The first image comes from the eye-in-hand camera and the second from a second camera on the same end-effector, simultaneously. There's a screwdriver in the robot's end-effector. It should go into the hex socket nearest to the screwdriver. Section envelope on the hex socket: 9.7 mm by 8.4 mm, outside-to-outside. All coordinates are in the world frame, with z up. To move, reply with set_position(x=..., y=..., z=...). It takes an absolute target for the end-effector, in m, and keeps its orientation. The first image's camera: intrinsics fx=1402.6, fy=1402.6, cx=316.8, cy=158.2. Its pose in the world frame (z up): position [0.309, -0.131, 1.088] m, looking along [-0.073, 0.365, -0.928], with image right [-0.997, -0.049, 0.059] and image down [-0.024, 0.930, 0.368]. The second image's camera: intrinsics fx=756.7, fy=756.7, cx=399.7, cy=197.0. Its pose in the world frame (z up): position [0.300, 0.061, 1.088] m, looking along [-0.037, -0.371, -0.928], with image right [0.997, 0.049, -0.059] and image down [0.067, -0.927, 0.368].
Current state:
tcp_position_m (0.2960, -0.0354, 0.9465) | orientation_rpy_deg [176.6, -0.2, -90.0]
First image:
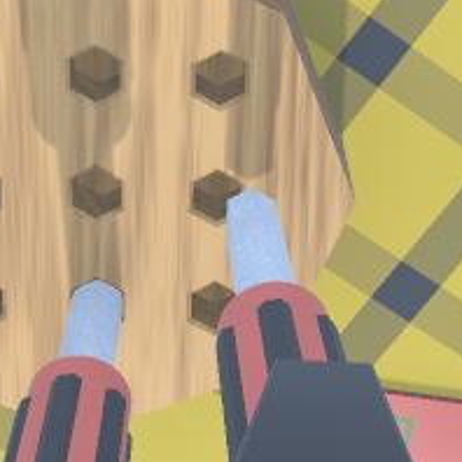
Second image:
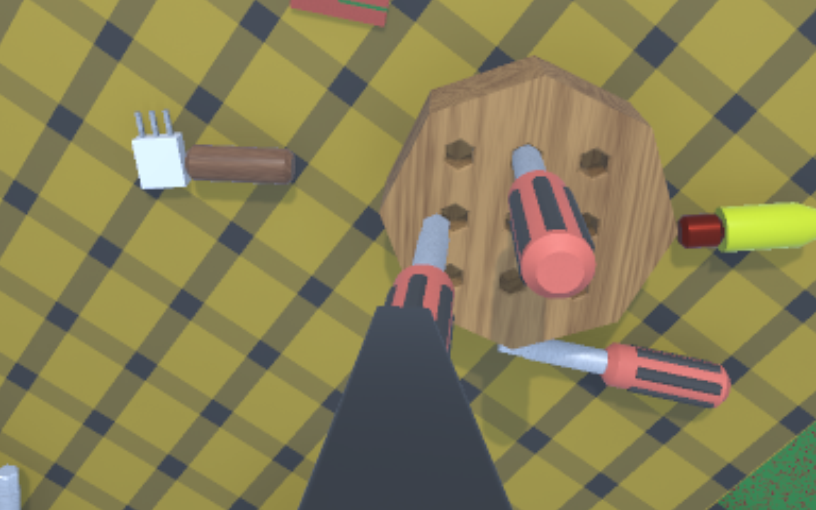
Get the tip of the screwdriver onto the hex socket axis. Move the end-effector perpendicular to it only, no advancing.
set_position(x=0.3016, y=-0.0352, z=0.9465)

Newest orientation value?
[176.6, -0.2, -90.0]
